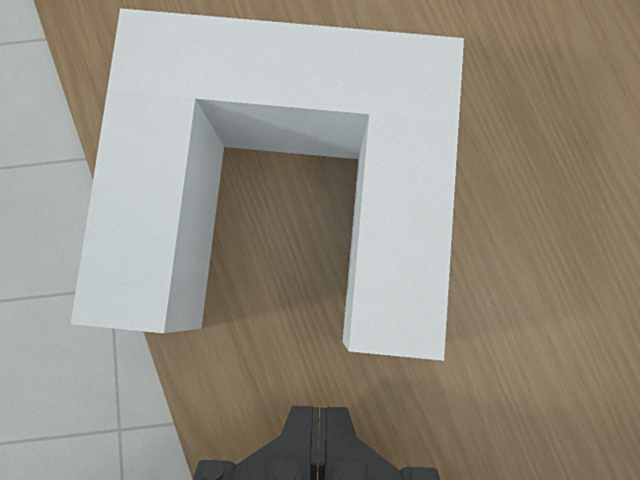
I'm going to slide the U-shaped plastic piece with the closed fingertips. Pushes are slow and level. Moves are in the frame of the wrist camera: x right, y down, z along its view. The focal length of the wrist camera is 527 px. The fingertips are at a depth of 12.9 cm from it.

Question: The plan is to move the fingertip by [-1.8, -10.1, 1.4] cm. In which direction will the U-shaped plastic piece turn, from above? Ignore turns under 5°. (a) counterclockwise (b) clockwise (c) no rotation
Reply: c

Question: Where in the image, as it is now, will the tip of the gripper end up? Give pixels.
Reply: [253, 33]
